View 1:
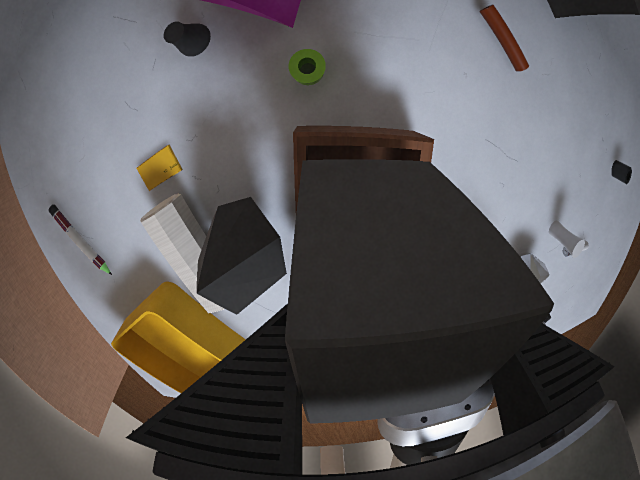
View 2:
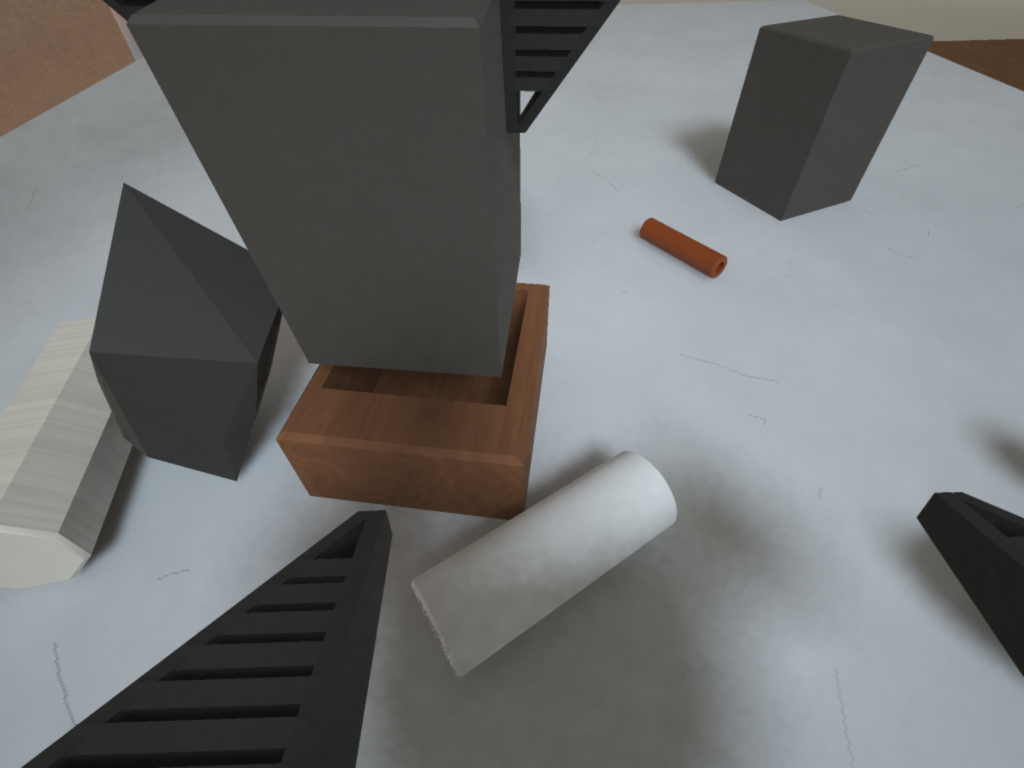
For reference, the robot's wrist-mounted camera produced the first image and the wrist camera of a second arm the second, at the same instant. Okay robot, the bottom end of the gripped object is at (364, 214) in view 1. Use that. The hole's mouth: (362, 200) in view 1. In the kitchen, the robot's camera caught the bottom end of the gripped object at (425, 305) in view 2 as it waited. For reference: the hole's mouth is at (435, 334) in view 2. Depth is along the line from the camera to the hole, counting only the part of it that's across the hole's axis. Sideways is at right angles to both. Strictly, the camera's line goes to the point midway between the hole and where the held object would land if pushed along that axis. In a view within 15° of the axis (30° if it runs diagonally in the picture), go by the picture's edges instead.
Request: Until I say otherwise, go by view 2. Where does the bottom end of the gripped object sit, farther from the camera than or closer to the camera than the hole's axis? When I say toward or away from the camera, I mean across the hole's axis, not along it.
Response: closer
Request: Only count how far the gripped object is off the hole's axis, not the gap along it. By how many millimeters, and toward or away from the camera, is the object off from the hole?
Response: 1 mm toward the camera.
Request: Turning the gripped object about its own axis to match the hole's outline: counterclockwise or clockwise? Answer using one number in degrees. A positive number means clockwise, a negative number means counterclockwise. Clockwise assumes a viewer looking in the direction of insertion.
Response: 2
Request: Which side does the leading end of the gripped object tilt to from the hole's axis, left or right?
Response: right
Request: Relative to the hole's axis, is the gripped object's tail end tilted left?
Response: yes
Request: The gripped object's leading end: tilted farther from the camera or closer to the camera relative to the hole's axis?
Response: farther
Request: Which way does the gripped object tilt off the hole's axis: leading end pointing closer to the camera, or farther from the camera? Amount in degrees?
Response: 5° farther
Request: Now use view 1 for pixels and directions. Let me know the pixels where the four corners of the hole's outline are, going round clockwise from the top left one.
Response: (305, 145), (421, 150), (405, 246), (307, 247)
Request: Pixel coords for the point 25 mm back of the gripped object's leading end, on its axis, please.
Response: (375, 248)
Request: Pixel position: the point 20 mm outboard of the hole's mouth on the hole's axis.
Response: (369, 218)
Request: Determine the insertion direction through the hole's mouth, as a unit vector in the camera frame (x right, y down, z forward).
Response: [-0.02, -0.52, 0.85]
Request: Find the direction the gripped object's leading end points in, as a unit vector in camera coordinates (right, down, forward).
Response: [-0.02, -0.59, 0.80]
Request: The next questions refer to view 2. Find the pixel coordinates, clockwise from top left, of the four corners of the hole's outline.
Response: (381, 279), (528, 290), (506, 405), (321, 388)
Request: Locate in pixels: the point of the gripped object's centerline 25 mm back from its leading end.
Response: (410, 236)
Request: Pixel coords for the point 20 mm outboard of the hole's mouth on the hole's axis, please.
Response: (426, 284)
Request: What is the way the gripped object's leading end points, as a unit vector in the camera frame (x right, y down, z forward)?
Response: [0.02, 0.62, 0.79]
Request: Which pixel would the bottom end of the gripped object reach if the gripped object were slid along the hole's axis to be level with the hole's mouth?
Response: (431, 337)
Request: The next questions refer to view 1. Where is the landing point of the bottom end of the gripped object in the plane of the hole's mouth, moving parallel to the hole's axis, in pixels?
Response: (360, 203)
